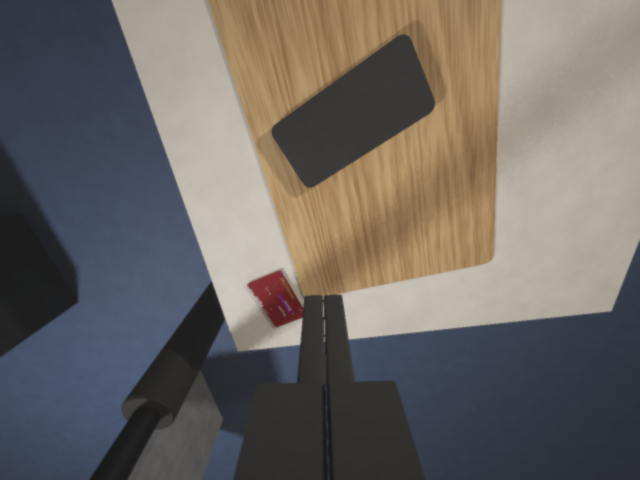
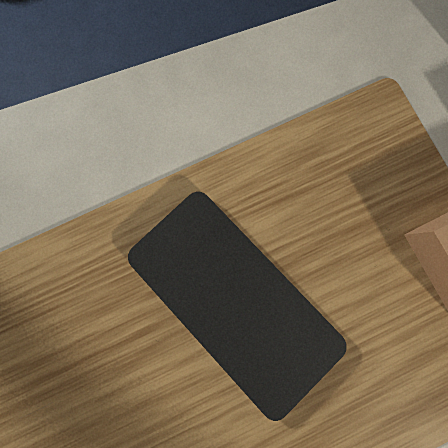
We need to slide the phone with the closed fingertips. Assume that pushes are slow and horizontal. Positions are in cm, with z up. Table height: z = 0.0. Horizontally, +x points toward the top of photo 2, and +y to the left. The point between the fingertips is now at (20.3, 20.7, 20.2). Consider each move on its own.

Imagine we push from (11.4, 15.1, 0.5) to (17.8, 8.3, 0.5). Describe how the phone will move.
It slides, and turns counterclockwise by about 35° (seen from above).

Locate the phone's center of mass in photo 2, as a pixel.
(234, 299)

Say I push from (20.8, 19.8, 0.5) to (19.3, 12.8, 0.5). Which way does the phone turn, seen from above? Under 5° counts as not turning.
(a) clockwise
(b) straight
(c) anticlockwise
a

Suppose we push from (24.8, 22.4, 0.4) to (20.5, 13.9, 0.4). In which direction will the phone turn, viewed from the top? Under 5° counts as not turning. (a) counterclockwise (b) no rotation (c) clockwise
b

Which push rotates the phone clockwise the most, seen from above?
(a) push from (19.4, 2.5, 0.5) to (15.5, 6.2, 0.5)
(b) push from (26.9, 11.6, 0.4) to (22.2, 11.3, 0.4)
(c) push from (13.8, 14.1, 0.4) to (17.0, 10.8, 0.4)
(a)
